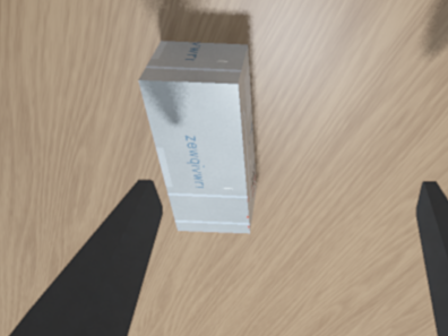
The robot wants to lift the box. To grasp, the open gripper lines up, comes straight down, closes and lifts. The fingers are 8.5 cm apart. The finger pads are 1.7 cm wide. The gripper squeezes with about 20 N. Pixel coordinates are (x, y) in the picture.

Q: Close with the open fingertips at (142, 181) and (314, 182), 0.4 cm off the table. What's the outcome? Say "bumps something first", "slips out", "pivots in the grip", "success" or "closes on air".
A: success
